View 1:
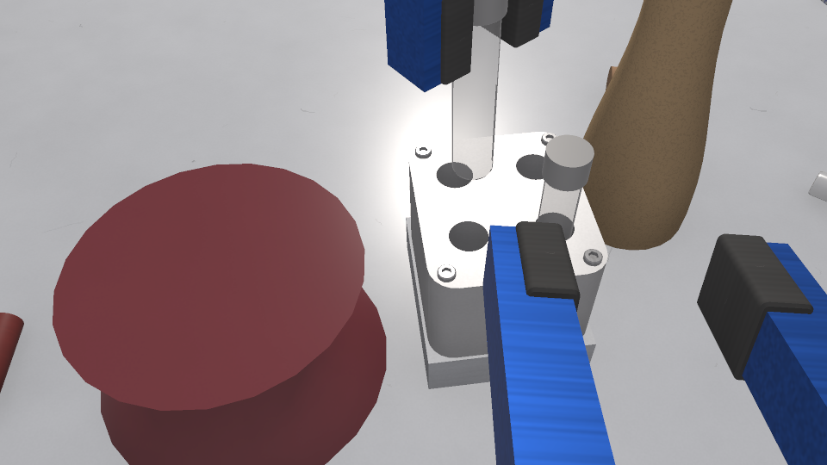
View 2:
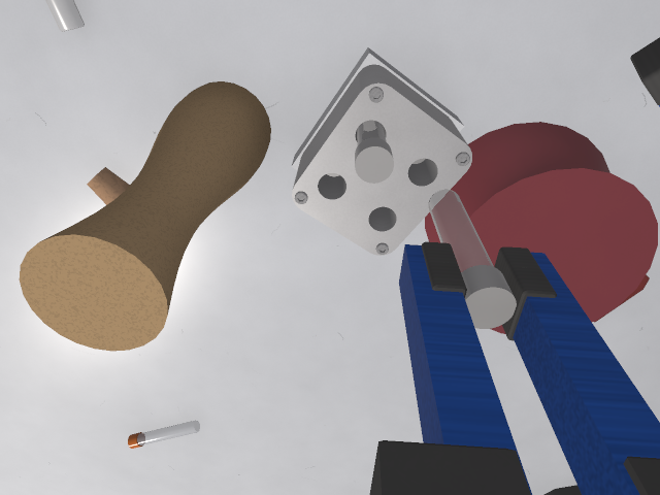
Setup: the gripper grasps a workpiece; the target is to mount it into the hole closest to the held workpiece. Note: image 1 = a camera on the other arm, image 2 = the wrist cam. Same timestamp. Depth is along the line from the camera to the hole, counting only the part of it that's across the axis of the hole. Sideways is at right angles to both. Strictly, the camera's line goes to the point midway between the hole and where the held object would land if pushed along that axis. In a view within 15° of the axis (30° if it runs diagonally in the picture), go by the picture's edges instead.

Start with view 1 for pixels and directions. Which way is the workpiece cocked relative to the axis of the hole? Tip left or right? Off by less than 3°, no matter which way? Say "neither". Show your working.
Tip at (472, 167)
30 mm back along its center line: (474, 79)
If it were straight, that would be at (477, 79)
The difference has a component of 2.7 px left
At about 4.08 px/mm, that's 2.7 / 4.08 = 0.7 mm
Its tail end leans asin(0.7 / 30) = 1° that way, so its tip points right
=> neither
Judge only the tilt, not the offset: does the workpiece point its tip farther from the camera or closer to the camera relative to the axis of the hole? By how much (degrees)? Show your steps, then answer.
If it were straight, the workpiece would be seen about 46° from end-on
It's seen about 46° from end-on
Its tail end leans 46 - 46 = 0°
=> 0°
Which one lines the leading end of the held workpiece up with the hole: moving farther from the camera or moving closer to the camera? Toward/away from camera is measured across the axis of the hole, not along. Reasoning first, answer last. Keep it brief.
View 1: tip at (472, 167), hole at (468, 236)
View 2: tip at (443, 202), hole at (422, 172)
Let g be the gap along the axis, d the offset away from view 1's camera, and s the offset to the right in view 1
s ≈ -0.2 mm
In view 1 it looks 19.2 mm out along the axis: 0.65 g + 0.76 d = 19.2
In view 2 it looks 3.4 mm across the axis (right is positive): -0.94 d - 0.33 s = 3.4
Solving: g = 33.7 mm, d = -3.5 mm
=> farther
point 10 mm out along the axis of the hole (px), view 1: (469, 215)
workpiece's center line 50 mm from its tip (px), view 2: (479, 286)
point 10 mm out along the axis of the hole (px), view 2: (426, 181)
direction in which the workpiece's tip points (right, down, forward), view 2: [0.02, -0.53, 0.84]
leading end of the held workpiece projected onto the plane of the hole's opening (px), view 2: (429, 167)
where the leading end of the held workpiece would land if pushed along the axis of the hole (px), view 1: (467, 244)
